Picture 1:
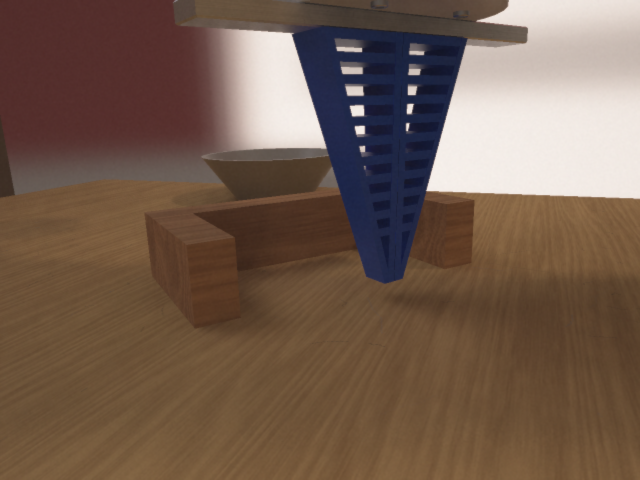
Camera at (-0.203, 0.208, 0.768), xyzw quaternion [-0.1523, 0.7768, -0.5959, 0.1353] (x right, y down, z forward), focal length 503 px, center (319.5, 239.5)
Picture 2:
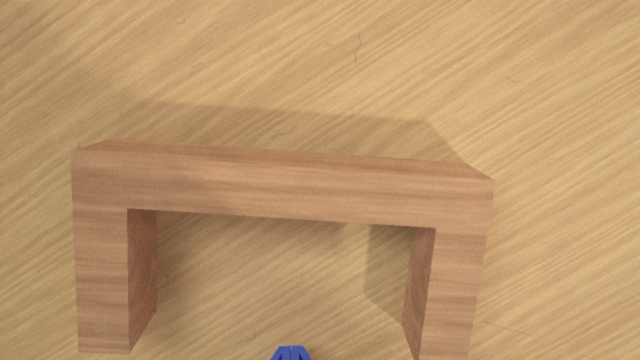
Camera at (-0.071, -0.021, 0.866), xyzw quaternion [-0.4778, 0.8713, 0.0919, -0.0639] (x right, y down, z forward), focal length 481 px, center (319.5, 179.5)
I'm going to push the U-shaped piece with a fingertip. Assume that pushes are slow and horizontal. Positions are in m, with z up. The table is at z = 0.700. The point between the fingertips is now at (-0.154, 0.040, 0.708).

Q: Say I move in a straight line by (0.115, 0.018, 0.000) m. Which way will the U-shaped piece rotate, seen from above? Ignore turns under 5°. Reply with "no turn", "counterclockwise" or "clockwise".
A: clockwise
